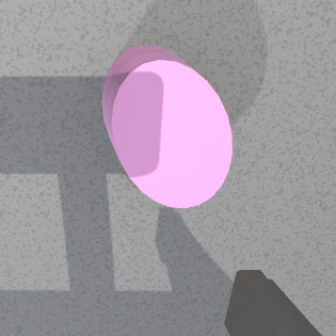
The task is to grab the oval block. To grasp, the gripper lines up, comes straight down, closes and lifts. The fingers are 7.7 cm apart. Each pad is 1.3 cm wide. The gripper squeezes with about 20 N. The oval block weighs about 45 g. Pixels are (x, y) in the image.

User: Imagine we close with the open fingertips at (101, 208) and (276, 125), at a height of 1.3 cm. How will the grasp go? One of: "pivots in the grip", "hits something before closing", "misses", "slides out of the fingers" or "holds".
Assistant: holds
